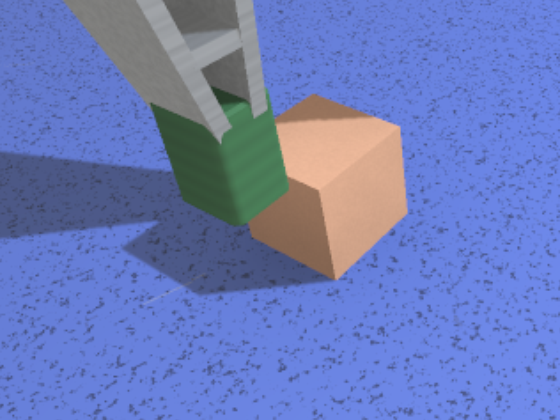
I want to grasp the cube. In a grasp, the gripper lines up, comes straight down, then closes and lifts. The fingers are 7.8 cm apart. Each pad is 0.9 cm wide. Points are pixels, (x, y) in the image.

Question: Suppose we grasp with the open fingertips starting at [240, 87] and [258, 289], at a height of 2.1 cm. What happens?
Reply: A finger catches its edge, and pushes it aside.
